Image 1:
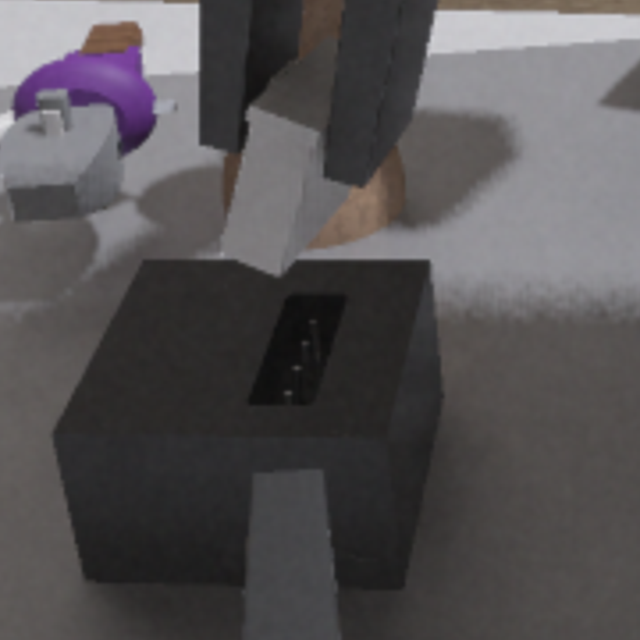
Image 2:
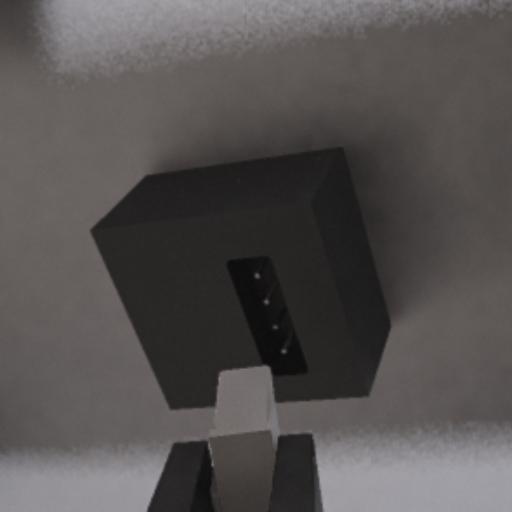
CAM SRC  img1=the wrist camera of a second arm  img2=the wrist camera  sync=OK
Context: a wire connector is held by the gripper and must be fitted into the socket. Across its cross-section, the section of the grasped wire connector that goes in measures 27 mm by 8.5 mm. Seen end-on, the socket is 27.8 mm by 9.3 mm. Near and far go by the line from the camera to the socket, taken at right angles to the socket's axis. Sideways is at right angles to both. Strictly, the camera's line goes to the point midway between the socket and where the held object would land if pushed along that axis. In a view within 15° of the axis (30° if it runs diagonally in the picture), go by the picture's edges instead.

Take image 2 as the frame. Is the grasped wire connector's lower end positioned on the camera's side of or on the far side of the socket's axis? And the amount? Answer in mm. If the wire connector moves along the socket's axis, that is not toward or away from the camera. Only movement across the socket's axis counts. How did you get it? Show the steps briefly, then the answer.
Image 2: leading end at [254, 434], socket at [268, 319]
Image 1: leading end at [286, 224], socket at [299, 346]
Let g be the gap along the axis, d the offset away from image 2's camera, and s the offset to the right in image 2
s ≈ 7.2 mm
In image 2 it looks 18.9 mm out along the axis: 0.63 g + 0.77 d - 0.03 s = 18.9
In image 1 it looks 15.9 mm out along the axis: 0.84 g - 0.32 d - 0.44 s = 15.9
Solving: g = 24.5 mm, d = 4.8 mm
=> far side, 4.8 mm
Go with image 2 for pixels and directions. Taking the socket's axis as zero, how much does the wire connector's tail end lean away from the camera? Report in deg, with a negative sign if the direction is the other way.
-16
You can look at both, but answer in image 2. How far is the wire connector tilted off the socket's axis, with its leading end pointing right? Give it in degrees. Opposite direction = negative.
-12
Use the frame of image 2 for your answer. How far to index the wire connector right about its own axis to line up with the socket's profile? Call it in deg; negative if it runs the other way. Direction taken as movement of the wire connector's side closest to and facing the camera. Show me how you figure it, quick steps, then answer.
Across its leading end, its midline runs from [229, 437] to [278, 431]
Matched to the socket, that would run from [230, 441] to [278, 428]
So it's rolled about 9° right
=> -9
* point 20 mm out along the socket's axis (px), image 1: [282, 223]
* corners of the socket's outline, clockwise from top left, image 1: [287, 293], [349, 293], [313, 406], [245, 405]
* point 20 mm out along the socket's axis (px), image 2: [233, 382]
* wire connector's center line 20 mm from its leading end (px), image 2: [252, 508]
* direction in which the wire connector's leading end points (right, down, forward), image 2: [-0.15, -0.39, 0.91]
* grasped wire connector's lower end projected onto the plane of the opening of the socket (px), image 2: [293, 351]
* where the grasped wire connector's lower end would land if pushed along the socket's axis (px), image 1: [308, 380]
